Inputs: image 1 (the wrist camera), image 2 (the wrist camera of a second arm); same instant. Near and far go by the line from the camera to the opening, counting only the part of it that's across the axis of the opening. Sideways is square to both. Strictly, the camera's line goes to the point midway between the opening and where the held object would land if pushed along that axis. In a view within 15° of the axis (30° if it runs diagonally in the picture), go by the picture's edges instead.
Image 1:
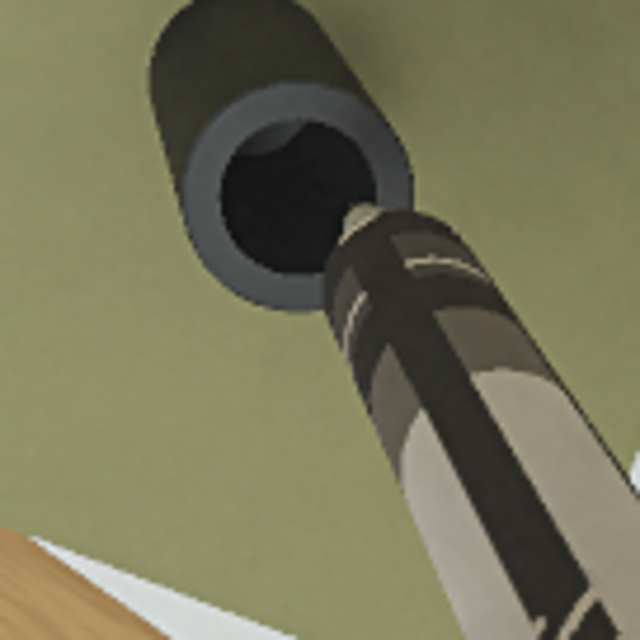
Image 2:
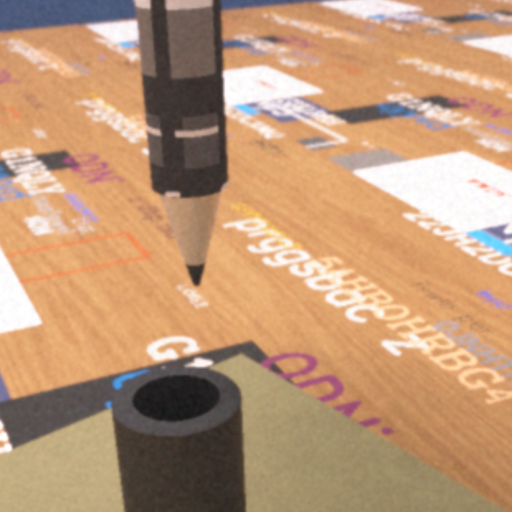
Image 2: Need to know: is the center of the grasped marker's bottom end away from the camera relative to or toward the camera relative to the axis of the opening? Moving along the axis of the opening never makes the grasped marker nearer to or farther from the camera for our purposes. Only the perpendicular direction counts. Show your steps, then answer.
Image 2: leading end at [196, 284], opening at [176, 397]
Image 1: leading end at [356, 208], opening at [298, 197]
Let g be the gap along the axis, d the offset away from image 2's camera, and s the offset to the right in image 2
s ≈ 5.3 mm
In image 2 it looks 20.1 mm out along the axis: 0.85 g + 0.53 d - 0.01 s = 20.1
In image 1 it looks 3.0 mm out along the axis: 0.36 g - 0.92 d - 0.17 s = 3.0
Solving: g = 21.2 mm, d = 4.0 mm
Answer: away
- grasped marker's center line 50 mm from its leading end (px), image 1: [509, 483]
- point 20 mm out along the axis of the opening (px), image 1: [333, 272]
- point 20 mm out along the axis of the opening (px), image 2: [168, 302]
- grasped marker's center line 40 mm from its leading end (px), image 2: [181, 57]
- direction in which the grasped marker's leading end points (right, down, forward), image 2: [0.02, 0.87, 0.50]
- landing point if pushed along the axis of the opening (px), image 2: [203, 383]
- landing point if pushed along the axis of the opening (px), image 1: [315, 135]
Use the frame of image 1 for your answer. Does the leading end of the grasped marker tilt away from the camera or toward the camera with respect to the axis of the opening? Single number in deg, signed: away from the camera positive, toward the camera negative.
0
